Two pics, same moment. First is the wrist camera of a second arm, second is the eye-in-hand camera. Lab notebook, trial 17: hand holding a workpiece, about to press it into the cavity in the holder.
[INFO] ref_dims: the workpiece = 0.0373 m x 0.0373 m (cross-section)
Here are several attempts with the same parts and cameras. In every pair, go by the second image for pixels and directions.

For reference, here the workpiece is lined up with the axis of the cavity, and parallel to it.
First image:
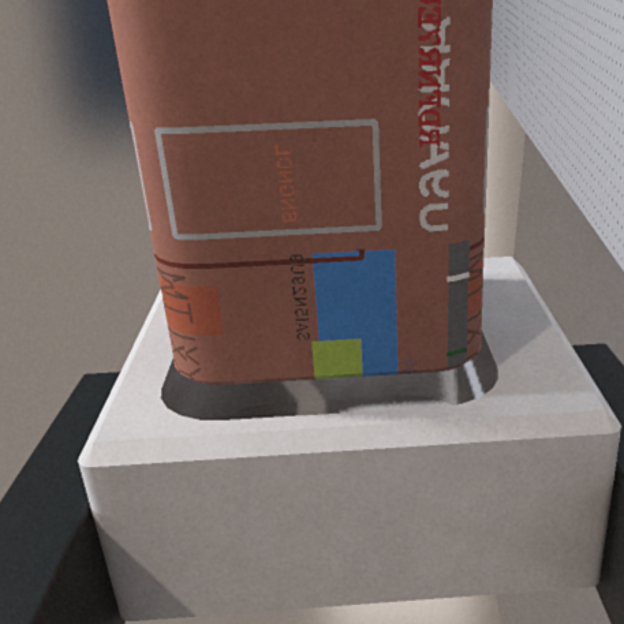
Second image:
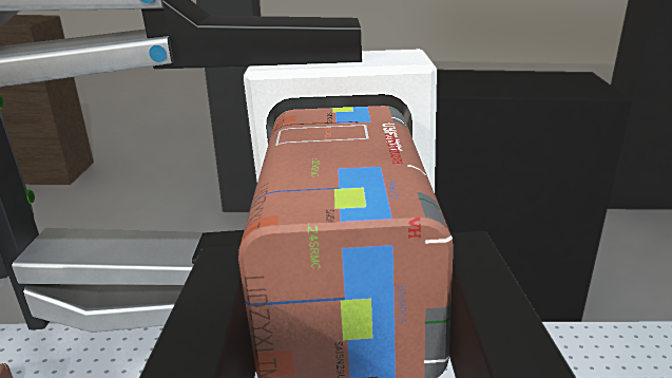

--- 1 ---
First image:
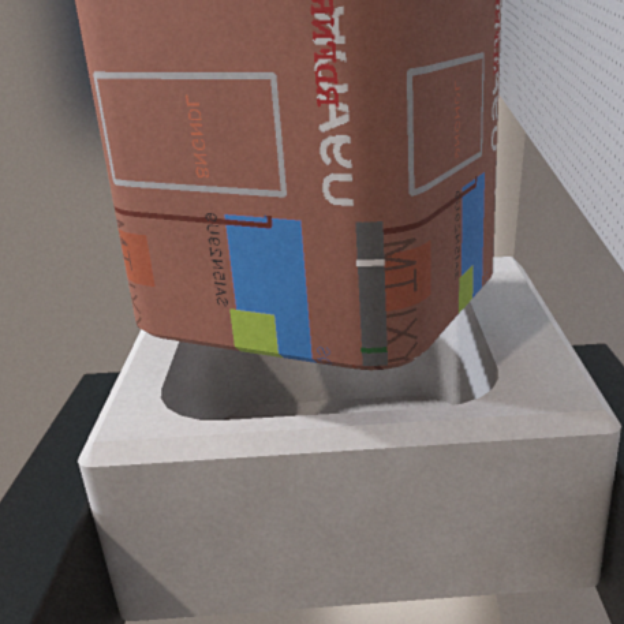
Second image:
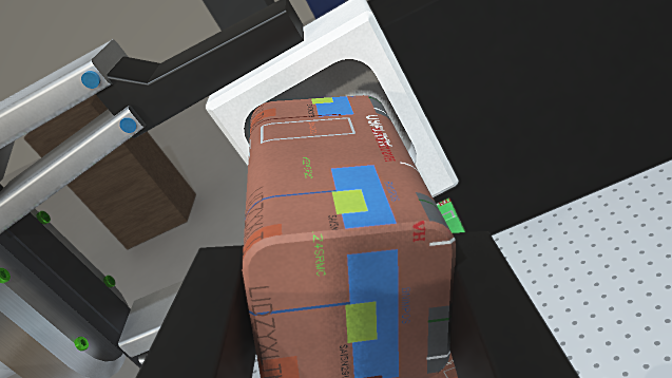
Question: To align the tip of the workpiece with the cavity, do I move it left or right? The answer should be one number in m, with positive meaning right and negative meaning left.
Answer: 0.0036
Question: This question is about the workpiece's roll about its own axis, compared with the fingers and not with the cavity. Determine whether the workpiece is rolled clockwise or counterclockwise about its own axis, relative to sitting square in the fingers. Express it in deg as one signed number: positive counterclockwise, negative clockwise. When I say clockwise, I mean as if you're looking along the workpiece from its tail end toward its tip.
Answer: 0
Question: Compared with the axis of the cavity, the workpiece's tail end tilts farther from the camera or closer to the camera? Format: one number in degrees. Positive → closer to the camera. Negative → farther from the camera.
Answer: 1
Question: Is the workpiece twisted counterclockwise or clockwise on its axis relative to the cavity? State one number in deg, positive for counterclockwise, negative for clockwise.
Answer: -27

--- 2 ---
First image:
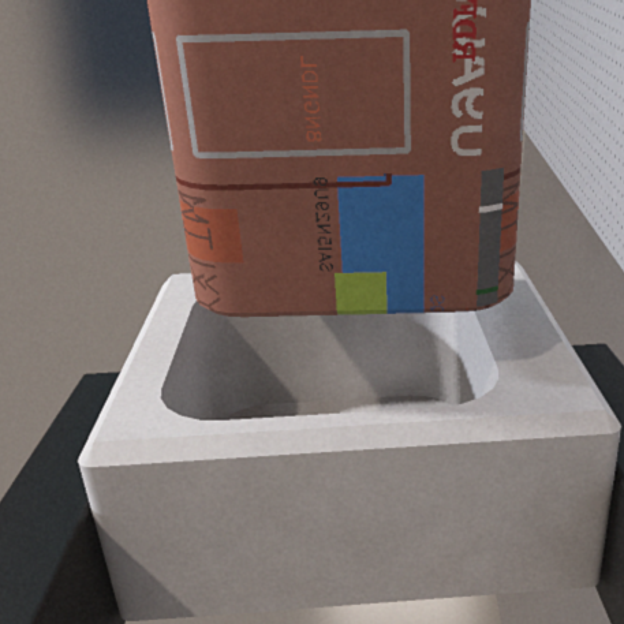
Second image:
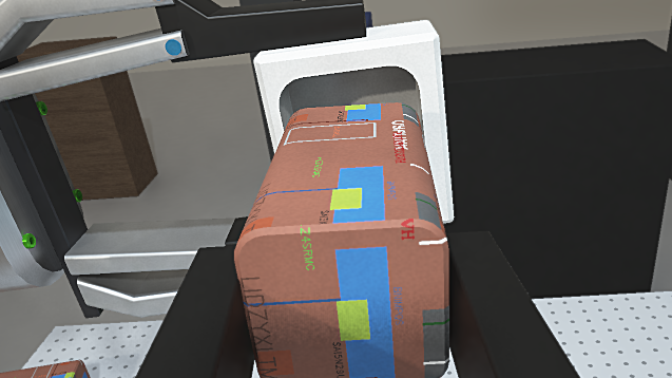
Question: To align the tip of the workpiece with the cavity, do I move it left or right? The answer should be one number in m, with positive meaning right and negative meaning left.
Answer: -0.0008
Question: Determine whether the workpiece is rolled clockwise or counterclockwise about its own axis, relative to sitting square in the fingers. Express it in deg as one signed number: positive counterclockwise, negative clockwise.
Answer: 2
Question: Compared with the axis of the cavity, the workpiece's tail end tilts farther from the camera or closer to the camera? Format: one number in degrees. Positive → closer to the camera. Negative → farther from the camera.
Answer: 0
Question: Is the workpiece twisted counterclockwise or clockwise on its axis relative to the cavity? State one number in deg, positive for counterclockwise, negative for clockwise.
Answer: -4
